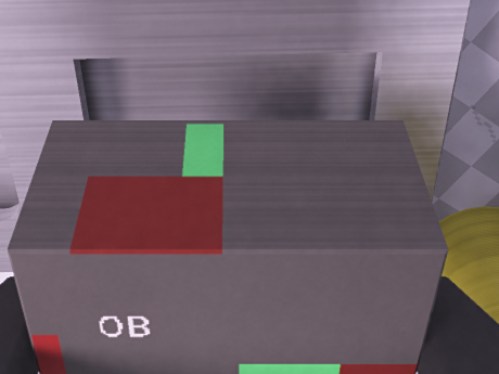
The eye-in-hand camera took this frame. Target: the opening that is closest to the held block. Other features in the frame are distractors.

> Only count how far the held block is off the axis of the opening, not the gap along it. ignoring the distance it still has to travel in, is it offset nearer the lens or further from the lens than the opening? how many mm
nearer the lens, 1.3 mm
